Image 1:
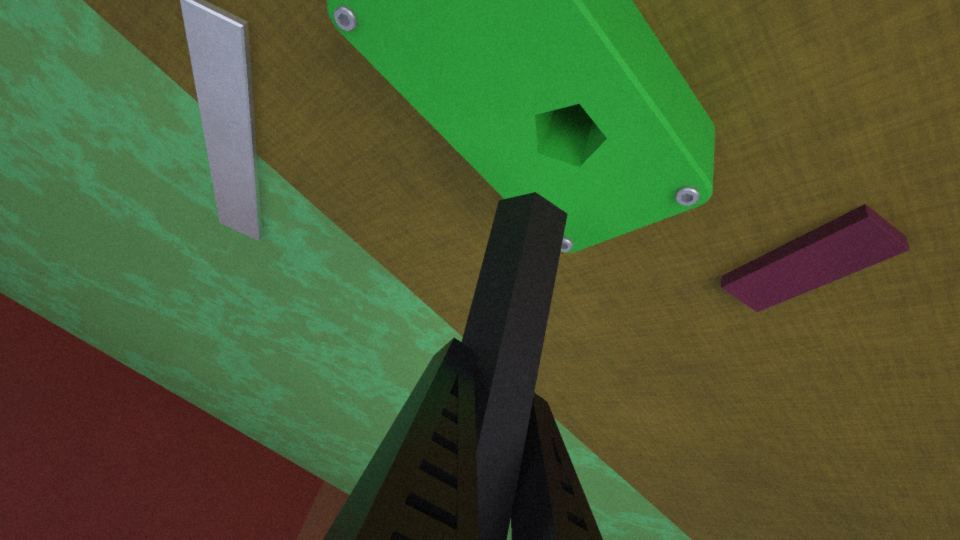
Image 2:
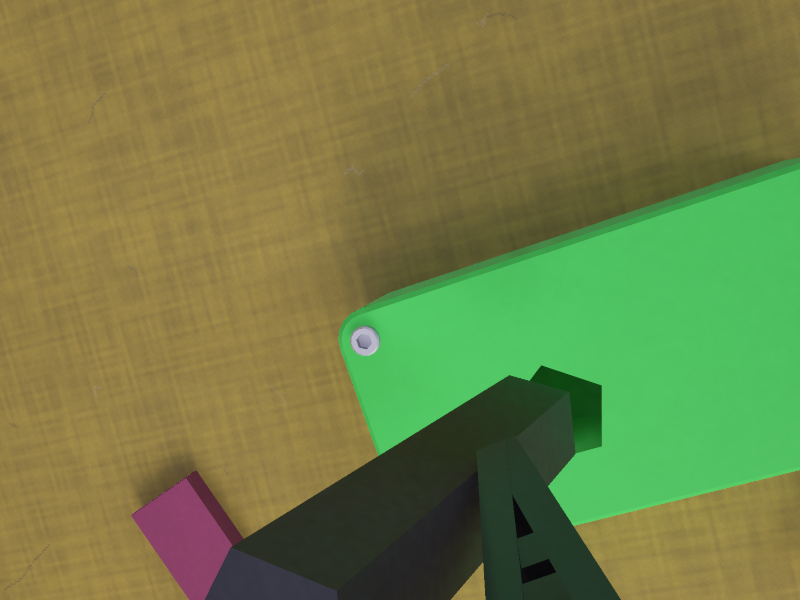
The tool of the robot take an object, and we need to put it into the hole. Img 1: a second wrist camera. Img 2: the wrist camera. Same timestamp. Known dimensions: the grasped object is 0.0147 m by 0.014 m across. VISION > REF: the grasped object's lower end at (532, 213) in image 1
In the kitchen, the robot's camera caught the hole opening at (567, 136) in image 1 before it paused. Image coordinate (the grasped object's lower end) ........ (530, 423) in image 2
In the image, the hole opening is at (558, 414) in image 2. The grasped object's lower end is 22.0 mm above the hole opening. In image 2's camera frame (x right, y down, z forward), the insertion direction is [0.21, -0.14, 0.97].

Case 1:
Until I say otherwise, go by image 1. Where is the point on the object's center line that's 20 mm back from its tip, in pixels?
(513, 296)
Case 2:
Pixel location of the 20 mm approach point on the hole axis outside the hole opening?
(548, 193)
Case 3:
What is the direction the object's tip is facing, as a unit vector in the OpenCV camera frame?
[0.23, -0.87, 0.44]
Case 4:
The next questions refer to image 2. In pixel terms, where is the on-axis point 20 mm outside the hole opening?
(552, 450)
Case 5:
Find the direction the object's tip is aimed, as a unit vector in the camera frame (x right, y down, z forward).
[0.41, -0.11, 0.91]
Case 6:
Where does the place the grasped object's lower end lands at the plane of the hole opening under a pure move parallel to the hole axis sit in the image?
(539, 388)
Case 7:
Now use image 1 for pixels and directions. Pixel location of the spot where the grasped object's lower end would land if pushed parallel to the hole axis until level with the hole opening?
(553, 150)
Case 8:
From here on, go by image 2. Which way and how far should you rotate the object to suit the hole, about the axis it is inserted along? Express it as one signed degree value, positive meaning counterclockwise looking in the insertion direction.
-6°
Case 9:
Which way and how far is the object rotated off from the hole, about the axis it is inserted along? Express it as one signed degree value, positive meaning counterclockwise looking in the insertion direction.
+6°
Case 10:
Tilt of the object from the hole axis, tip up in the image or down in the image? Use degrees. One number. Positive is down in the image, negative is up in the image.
+1
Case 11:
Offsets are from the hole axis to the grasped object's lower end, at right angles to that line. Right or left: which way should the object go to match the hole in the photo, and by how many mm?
Right, 3.2 mm
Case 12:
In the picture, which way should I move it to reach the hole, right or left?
right
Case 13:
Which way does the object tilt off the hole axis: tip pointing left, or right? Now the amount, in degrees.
Right, 12°
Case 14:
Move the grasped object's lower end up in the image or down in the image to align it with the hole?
Down
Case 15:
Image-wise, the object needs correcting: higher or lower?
Lower
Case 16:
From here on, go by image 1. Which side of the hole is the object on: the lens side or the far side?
the far side
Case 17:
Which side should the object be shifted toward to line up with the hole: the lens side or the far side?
the lens side
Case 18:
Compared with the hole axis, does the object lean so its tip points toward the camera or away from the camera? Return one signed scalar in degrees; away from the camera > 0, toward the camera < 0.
-10
